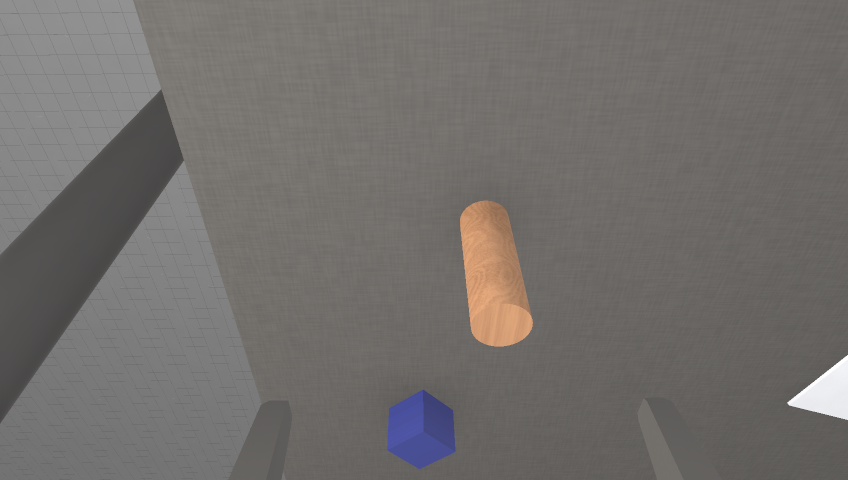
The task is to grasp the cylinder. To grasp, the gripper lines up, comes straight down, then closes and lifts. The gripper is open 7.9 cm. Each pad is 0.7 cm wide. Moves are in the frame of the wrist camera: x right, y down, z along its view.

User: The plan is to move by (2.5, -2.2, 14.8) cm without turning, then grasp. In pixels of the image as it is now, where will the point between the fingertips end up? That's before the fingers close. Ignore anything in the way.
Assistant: (492, 271)

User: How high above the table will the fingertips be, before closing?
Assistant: 4.9 cm

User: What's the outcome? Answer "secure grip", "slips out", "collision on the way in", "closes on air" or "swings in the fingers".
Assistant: secure grip

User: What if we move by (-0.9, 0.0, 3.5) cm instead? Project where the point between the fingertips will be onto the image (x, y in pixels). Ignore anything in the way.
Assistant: (426, 369)
